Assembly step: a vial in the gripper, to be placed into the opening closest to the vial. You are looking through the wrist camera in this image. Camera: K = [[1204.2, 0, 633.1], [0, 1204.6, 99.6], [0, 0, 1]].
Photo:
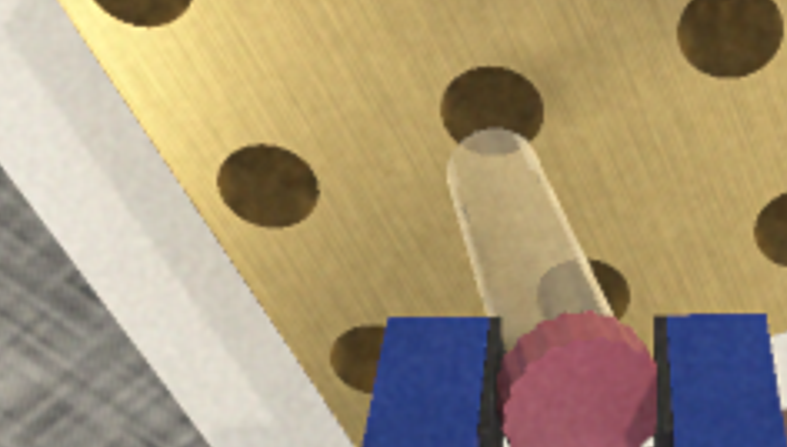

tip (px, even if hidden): (491, 168)
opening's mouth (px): (492, 111)
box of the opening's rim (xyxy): [440, 65, 544, 155]
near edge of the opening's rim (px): (499, 66)
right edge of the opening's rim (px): (543, 119)
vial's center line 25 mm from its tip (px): (519, 240)
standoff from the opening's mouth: 10.6 mm
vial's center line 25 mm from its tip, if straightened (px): (477, 267)
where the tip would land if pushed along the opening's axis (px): (496, 133)
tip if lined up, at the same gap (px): (487, 146)
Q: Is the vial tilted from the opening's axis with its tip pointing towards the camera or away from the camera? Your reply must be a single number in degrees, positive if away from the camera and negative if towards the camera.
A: +11
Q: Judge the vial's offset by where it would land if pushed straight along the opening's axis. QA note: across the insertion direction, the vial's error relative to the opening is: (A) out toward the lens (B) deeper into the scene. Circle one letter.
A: B
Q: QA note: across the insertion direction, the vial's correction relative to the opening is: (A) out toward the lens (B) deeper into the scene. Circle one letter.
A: A
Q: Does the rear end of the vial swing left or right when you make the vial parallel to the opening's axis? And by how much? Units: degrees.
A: 12 degrees left
